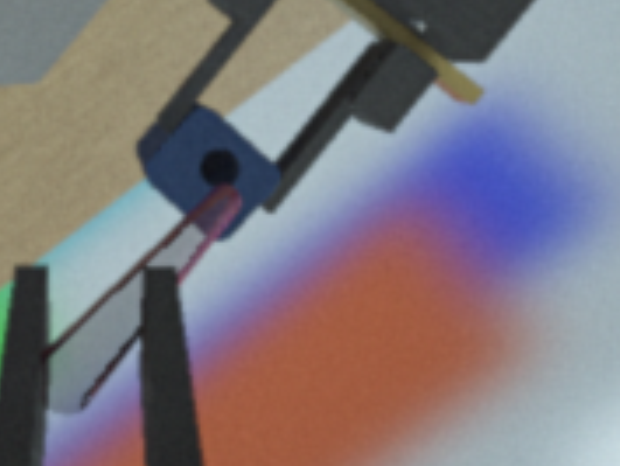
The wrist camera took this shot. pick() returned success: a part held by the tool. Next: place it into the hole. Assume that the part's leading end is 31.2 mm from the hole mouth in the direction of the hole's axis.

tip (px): (224, 200)
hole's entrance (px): (219, 168)
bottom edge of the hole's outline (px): (220, 188)
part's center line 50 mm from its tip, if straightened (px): (264, 245)
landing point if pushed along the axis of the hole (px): (208, 181)
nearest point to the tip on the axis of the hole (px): (237, 185)
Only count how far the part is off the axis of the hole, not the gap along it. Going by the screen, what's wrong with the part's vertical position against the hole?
It's low
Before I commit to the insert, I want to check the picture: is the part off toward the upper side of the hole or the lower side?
It's off toward the lower side in the picture.
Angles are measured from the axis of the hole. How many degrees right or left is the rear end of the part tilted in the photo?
18.7° left.
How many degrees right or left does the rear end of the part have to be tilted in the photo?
18.7° right.
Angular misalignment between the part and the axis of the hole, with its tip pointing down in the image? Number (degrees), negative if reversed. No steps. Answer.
-1.3
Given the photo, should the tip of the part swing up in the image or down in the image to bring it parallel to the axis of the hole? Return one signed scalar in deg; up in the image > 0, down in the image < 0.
-1.3
